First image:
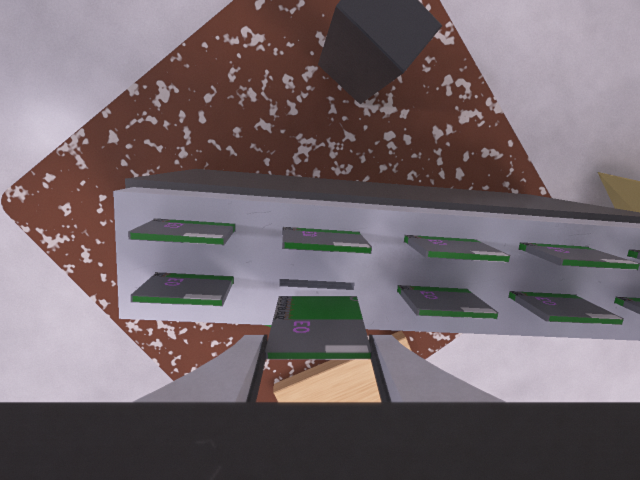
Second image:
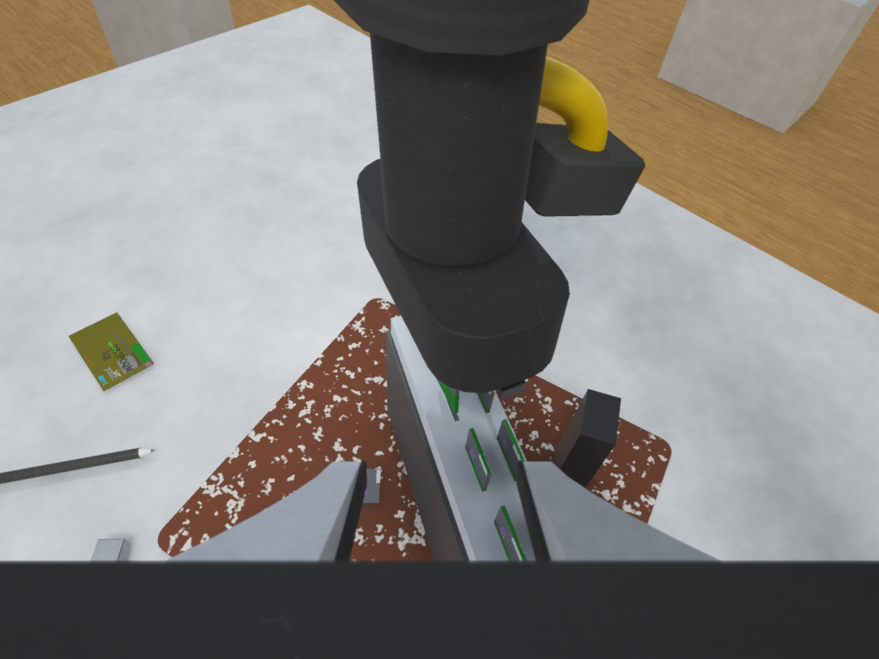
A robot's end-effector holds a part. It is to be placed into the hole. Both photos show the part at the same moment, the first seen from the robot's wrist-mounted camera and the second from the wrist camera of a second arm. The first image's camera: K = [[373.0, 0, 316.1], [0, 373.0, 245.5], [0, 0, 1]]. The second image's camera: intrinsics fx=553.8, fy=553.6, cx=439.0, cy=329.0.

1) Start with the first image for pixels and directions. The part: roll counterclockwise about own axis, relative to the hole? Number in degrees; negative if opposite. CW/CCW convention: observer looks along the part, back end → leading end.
5

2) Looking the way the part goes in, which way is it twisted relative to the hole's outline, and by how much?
Counterclockwise, 5°

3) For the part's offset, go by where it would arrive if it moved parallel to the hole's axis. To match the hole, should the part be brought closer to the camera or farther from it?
Closer

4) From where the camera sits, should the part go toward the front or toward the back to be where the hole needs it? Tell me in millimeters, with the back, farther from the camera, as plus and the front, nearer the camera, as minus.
-2 mm

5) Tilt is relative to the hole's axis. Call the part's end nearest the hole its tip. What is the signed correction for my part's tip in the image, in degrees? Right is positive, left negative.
-4°

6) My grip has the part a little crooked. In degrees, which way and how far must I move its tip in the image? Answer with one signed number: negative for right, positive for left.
4°

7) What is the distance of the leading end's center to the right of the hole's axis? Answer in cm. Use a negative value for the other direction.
-0.1

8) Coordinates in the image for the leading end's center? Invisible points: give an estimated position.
(317, 298)

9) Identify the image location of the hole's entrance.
(317, 284)

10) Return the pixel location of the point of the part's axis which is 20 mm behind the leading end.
(318, 330)

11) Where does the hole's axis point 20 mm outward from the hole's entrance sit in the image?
(322, 309)

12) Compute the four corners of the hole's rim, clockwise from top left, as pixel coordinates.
(279, 278), (354, 282), (353, 290), (279, 286)

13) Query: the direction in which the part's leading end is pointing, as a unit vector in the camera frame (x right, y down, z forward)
[0.00, -0.27, 0.96]

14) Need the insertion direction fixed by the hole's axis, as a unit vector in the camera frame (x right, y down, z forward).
[-0.07, -0.24, 0.97]

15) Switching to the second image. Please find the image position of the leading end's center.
(446, 394)

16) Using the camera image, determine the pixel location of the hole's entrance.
(449, 401)

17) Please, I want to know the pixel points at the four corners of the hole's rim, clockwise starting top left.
(440, 382), (444, 381), (459, 420), (455, 421)

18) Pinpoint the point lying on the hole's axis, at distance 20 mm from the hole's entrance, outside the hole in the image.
(452, 380)

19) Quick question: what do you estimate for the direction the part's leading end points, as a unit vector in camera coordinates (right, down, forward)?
[-0.01, 0.65, 0.76]

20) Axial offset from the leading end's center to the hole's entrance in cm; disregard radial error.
0.7 cm

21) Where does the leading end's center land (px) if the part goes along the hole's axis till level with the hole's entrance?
(445, 401)

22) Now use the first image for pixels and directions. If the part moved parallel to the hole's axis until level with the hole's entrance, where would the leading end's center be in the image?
(316, 290)

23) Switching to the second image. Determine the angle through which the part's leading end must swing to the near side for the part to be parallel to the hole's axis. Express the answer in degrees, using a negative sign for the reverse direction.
-2

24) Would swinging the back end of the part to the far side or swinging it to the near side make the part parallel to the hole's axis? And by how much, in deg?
2 degrees to the near side

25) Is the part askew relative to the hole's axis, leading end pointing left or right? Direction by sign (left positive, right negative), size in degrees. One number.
-4
